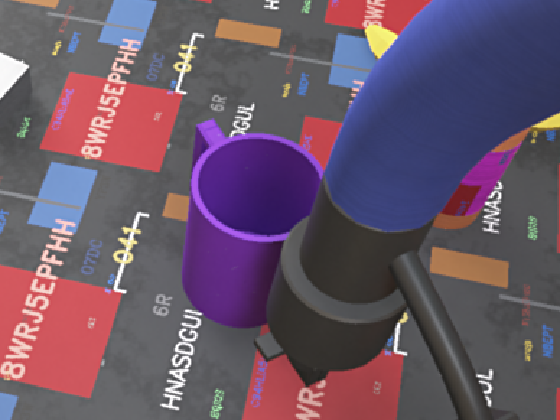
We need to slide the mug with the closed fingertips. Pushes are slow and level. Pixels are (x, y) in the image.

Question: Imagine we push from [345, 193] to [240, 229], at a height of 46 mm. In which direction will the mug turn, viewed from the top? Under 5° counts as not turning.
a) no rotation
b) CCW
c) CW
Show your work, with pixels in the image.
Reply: In the image, it goes mostly left.
The center of mass is at [242, 233]. Projected to the push's height, it's at [243, 229].
The push's line passes through the center of mass.
Pushing left, through the center of mass, slides it with almost no turn.
Answer: a
